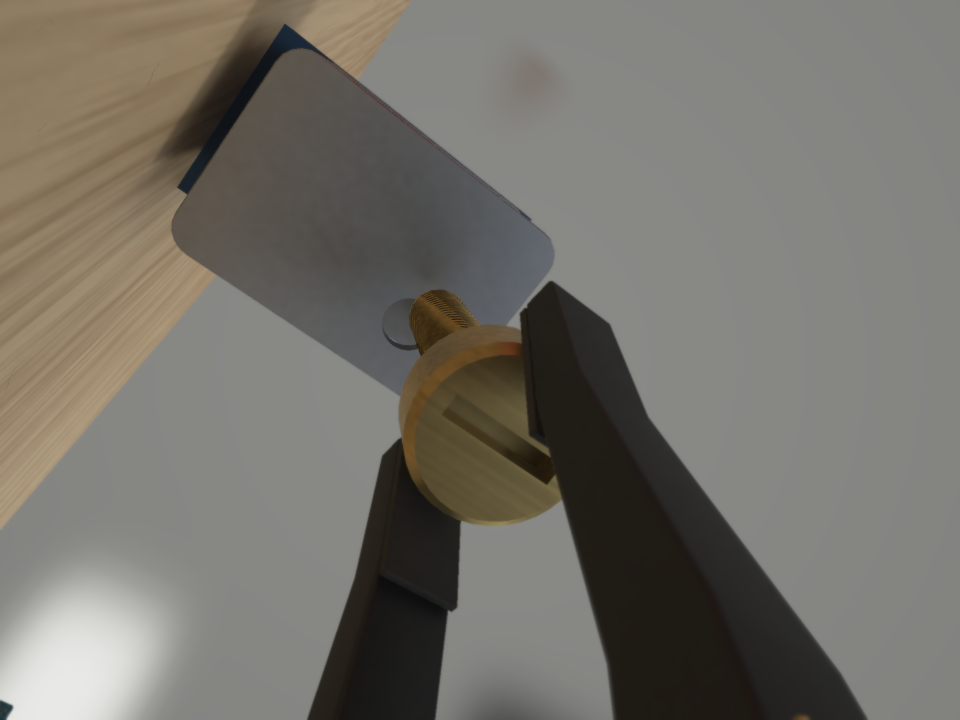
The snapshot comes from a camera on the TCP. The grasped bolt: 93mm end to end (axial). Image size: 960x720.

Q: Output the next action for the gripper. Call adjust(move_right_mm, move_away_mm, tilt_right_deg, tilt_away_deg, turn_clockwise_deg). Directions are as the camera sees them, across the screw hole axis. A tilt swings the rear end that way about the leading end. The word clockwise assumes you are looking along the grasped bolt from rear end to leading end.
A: adjust(-8.4, 8.5, -3, 4, 0)
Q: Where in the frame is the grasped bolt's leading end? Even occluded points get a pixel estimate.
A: [437, 317]
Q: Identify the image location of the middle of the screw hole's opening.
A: [409, 324]
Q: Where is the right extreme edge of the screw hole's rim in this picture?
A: [435, 320]
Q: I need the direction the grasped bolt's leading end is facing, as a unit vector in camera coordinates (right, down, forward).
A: [-0.16, -0.26, 0.95]
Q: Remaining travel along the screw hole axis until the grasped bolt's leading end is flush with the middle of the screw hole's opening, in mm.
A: 25.5 mm
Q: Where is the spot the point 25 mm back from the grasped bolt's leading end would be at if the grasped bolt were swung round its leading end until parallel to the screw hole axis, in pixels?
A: [443, 345]
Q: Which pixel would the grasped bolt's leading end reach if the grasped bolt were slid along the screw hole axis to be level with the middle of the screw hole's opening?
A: [432, 293]
